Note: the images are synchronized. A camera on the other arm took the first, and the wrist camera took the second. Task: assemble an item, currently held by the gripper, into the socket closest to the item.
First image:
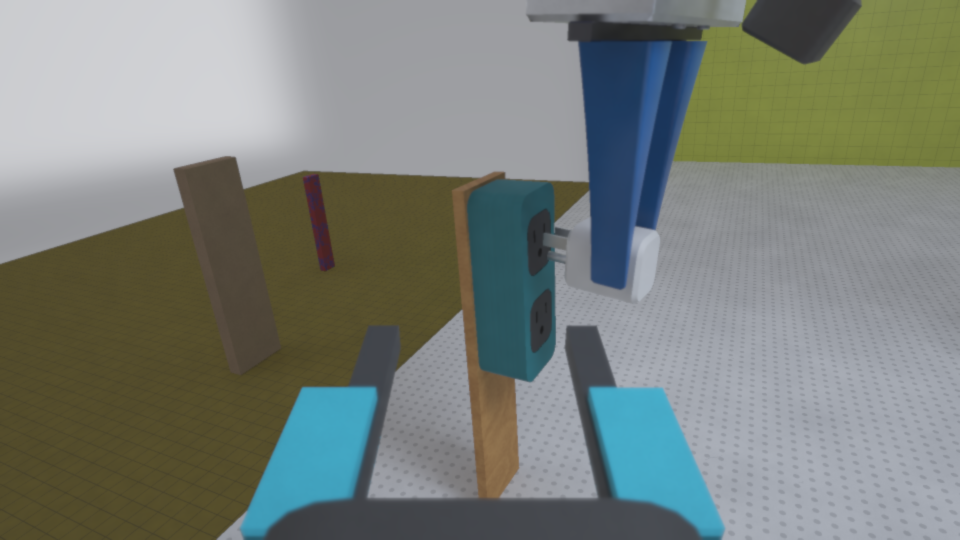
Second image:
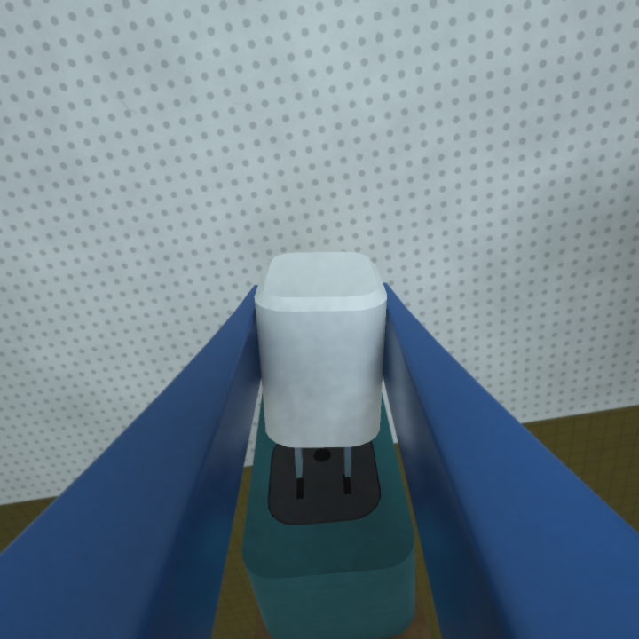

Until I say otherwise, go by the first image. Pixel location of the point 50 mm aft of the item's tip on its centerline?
(641, 266)
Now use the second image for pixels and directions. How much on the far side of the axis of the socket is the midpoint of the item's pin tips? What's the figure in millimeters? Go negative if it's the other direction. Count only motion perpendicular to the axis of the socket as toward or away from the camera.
0.5
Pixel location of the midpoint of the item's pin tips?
(323, 455)
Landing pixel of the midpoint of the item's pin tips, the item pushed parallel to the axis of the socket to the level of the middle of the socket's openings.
(325, 469)
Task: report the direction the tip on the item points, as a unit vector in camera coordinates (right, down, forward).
[0.02, 0.90, 0.44]
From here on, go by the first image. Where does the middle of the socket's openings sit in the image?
(539, 242)
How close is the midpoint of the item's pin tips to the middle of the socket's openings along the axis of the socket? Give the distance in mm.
5.4 mm
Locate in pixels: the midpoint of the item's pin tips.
(548, 244)
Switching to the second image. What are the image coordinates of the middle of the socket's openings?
(322, 471)
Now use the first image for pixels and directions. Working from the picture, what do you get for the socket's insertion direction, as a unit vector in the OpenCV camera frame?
[-0.87, -0.14, 0.48]
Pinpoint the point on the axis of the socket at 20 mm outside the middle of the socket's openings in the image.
(575, 246)
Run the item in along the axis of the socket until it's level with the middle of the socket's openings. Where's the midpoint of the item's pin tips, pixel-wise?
(539, 243)
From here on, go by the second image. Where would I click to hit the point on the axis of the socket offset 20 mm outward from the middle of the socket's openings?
(314, 417)
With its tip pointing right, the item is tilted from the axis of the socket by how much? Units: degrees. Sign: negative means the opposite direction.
-6
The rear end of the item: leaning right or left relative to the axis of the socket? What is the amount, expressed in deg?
Right, 6°
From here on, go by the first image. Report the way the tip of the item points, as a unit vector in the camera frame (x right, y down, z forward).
[-0.82, -0.24, 0.52]
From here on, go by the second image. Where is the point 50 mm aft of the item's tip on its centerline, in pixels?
(320, 286)
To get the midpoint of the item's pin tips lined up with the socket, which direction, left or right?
Left
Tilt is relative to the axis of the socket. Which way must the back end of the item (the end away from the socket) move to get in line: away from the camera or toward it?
Toward it
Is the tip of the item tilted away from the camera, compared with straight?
No
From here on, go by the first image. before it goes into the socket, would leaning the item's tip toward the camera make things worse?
no
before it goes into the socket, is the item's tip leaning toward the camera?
no
